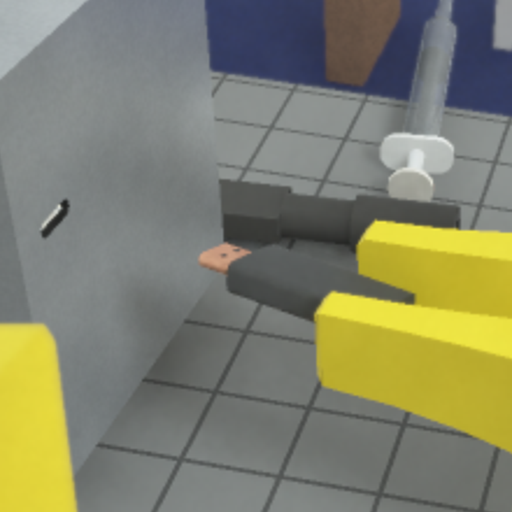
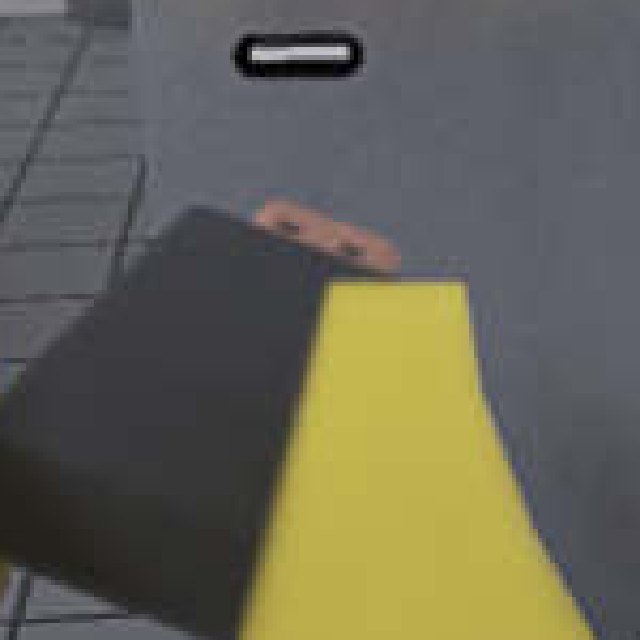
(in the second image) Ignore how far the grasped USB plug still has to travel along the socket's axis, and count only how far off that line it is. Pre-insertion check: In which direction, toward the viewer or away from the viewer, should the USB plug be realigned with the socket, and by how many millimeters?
Toward the viewer, 2.3 mm
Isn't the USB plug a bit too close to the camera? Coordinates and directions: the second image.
No
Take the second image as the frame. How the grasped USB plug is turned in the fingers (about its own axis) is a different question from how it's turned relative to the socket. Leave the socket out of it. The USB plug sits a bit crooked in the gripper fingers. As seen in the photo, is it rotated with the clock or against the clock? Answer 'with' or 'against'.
with
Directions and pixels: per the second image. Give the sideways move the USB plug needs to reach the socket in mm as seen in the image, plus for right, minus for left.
-4.7 mm
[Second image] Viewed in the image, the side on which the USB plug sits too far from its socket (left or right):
Right
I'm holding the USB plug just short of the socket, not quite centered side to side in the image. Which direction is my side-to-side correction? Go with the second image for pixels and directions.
Leftward.
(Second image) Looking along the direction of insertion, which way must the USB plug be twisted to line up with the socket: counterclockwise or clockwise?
counterclockwise
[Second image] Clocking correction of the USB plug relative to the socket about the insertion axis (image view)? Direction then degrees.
CCW 19.2 deg
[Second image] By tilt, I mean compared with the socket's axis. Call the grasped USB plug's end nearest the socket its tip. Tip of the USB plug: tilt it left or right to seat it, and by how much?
Left by 10.4°
